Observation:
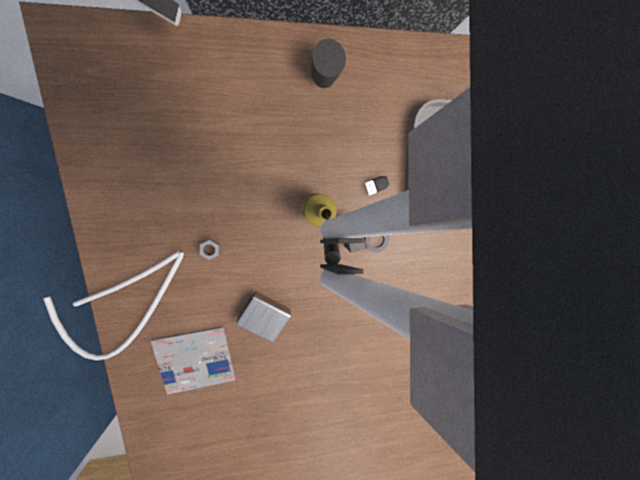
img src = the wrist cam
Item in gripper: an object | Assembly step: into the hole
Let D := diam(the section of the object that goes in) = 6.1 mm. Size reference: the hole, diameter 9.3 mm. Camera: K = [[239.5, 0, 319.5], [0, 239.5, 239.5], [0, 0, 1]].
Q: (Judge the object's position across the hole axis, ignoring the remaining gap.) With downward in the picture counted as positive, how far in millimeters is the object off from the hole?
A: +1.5 mm

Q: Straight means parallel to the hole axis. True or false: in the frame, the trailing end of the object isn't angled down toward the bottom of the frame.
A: False

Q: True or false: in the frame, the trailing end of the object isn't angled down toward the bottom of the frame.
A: False

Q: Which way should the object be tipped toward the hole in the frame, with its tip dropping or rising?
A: dropping

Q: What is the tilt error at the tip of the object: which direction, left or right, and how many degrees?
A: Right, 7°

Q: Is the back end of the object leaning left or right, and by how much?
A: Left, 7°

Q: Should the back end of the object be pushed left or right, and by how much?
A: Right, 7°
